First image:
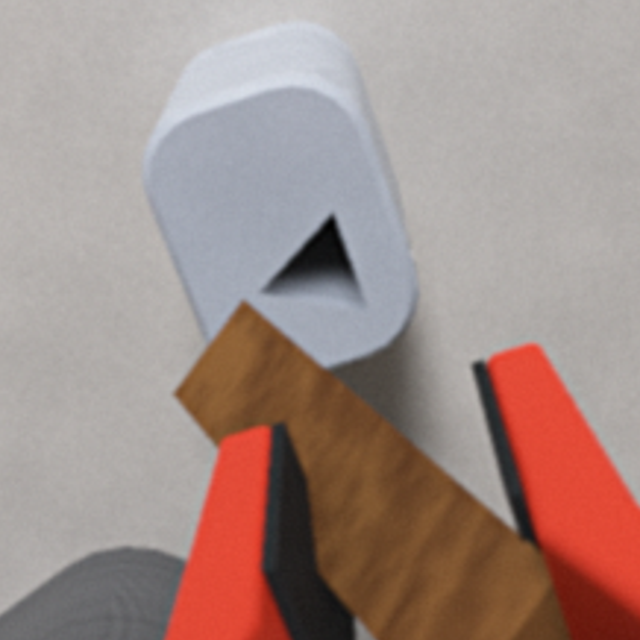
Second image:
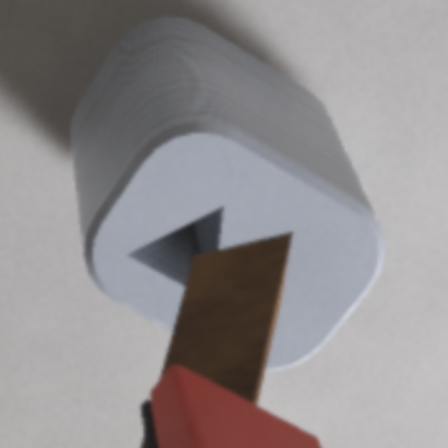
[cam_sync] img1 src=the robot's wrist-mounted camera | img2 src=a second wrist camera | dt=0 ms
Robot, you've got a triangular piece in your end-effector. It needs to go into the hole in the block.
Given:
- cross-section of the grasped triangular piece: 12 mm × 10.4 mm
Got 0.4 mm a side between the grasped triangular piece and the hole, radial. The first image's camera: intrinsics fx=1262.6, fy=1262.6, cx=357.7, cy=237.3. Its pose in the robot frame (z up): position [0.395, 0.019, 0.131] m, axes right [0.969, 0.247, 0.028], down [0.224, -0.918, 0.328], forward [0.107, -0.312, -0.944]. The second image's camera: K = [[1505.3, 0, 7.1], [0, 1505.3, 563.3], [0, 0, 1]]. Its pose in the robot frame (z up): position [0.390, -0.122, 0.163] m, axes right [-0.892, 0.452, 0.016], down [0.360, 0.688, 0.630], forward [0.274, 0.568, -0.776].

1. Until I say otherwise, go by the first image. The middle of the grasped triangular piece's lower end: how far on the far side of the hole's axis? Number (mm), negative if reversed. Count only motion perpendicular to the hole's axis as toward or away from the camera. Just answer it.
3.7
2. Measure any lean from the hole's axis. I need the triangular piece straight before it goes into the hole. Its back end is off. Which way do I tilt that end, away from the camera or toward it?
Away from the camera.
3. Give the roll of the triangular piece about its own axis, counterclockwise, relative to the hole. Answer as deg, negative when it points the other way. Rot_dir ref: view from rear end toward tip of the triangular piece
0.0
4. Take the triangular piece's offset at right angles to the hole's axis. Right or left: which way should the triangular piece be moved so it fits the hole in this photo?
right
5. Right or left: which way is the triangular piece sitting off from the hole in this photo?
left
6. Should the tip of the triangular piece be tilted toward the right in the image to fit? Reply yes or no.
yes
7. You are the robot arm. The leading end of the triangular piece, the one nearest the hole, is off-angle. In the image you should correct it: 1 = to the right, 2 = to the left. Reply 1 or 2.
1
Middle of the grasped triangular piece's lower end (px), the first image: [233, 362]
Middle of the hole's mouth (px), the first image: [320, 273]
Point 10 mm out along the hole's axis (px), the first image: [320, 305]
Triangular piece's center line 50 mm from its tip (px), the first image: [482, 613]
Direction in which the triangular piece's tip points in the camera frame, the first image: [-0.43, -0.26, 0.87]
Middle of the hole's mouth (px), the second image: [187, 254]
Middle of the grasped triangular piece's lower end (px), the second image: [255, 265]
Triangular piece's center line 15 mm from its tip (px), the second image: [230, 365]
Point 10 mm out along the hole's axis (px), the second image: [197, 294]
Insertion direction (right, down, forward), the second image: [-0.02, -0.63, 0.78]
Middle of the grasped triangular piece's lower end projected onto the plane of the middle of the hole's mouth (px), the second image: [233, 193]
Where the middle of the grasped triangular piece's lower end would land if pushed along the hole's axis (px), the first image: [243, 296]
